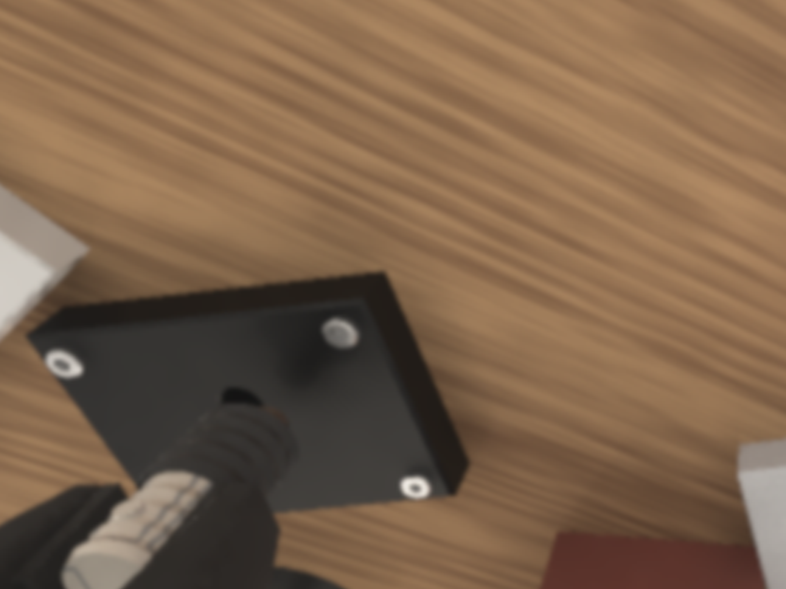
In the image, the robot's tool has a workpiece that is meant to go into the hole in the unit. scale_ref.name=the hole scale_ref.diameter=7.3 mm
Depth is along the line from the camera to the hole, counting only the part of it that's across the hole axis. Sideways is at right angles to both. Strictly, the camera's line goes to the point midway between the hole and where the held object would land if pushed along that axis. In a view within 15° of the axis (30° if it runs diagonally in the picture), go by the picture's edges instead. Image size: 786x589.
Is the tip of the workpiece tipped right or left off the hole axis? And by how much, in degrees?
Right, 4°

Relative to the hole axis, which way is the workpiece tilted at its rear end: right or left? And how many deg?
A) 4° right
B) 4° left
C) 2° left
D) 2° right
B

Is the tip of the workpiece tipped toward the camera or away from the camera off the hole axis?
Away

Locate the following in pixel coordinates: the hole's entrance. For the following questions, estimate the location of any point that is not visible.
[241, 404]

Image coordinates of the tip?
[269, 421]

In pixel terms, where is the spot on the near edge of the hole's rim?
[250, 392]

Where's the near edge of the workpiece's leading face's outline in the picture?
[279, 410]

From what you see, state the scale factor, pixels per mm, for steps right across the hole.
6.0

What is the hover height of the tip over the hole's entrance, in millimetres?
4.9 mm

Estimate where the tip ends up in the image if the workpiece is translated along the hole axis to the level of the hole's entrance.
[283, 404]

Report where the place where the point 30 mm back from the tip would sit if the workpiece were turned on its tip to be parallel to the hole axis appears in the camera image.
[166, 552]

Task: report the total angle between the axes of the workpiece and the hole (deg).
6°

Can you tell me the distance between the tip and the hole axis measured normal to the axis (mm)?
7.8 mm
